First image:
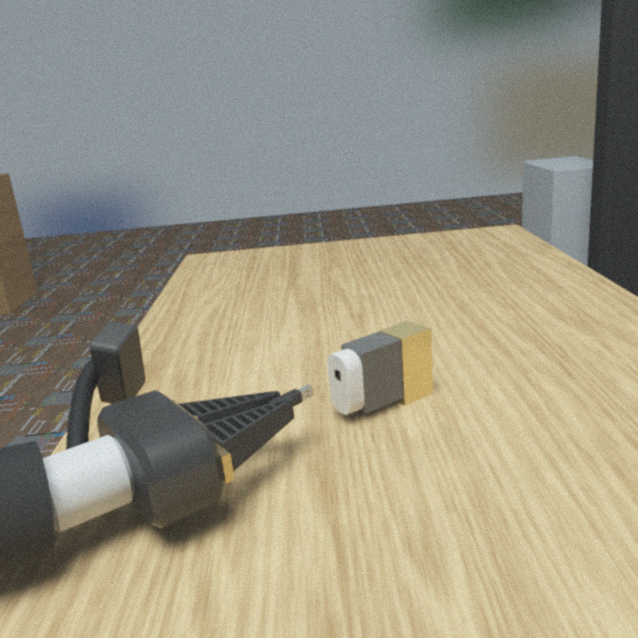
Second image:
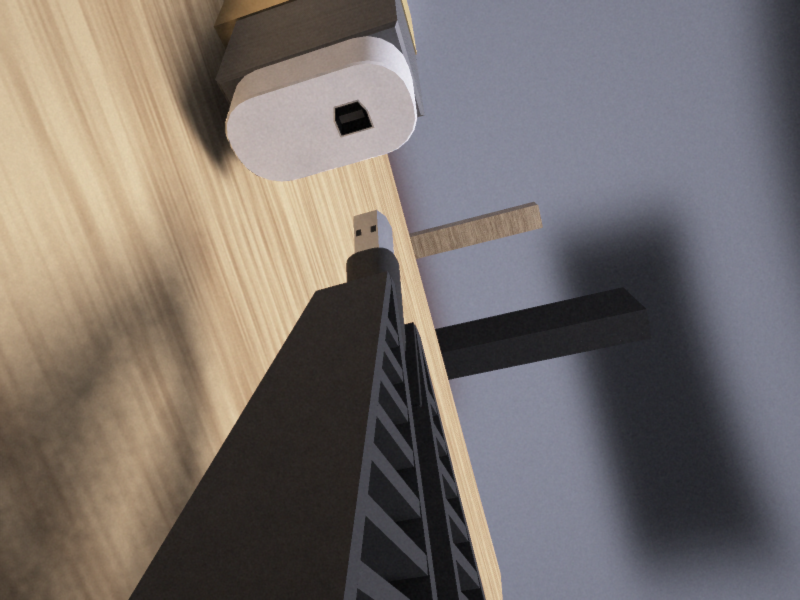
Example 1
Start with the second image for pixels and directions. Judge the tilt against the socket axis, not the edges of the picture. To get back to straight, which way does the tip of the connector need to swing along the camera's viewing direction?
Away from the camera
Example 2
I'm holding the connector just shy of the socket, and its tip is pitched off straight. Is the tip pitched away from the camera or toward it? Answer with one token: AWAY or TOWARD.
TOWARD
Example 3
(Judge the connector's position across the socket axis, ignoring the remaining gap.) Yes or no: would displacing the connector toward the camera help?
Yes
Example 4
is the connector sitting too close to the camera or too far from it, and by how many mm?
too far from the camera, 8 mm
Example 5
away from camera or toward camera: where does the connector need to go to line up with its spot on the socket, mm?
toward camera, 8 mm
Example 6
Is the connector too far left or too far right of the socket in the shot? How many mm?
Right, 5 mm
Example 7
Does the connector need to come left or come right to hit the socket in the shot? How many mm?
Left, 5 mm
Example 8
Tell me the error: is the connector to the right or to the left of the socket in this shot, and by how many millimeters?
To the right, 5 millimeters
